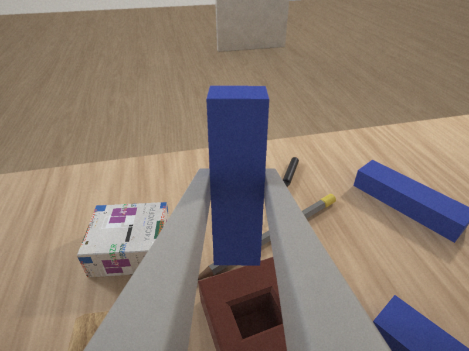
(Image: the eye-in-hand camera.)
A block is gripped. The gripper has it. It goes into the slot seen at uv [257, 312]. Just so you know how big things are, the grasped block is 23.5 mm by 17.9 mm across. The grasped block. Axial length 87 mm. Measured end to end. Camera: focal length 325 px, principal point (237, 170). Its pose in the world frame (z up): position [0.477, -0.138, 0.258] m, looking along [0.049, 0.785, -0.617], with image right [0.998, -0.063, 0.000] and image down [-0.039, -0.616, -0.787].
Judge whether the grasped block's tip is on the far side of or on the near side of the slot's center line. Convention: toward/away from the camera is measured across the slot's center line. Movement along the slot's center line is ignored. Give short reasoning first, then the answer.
Tip at (237, 252), slot at (257, 312)
Gap along the axis ≈ 27.7 mm
Pushed straight in, it lands at (237, 282)
Its miss has a component of 28.3 px to the far side
Scale that way ≈ 1.65 px/mm
Offset = 28.3 / 1.65 = 17.2 mm
Answer: Far side

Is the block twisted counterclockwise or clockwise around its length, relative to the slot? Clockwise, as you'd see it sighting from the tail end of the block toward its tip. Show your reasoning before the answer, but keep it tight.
Across its tip, its midline runs from (214, 252) to (259, 253)
Matched to the slot, that would run from (215, 258) to (257, 247)
So it's rolled about 21° clockwise
Answer: Clockwise

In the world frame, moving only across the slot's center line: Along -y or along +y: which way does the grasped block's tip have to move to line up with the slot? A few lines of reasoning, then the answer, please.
Move right ≈ 12.0 mm, along [0.99, -0.12, 0.00]
Move to the far side ≈ -17.2 mm, along [0.12, 0.99, 0.00]
y: 12.0 × -0.12 + -17.2 × 0.99 = -18.5 mm
Answer: -y

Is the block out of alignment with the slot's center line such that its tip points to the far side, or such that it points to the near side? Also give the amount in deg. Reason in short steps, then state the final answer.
Tip at (237, 252)
50 mm back along its center line: (237, 171)
If it were straight, that would be at (236, 180)
The difference has a component of 10.1 px to the far side
At about 1.42 px/mm, that's 10.1 / 1.42 = 7.1 mm
Its tail end leans asin(7.1 / 50) = 8° that way, so its tip points to the near side
Answer: 8° to the near side

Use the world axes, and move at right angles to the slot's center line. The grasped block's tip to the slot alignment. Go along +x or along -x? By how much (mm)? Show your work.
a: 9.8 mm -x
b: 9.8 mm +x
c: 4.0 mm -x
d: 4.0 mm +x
Move right ≈ 12.0 mm, along [0.99, -0.12, 0.00]
Move to the far side ≈ -17.2 mm, along [0.12, 0.99, 0.00]
x: 12.0 × 0.99 + -17.2 × 0.12 = 9.8 mm
Answer: b

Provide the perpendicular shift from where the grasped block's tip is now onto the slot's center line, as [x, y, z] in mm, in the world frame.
[9.9, -18.5, 0.0]

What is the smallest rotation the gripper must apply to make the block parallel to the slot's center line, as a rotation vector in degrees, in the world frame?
[8, -1, 0]
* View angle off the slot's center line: 28°
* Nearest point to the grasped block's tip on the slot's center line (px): (259, 282)
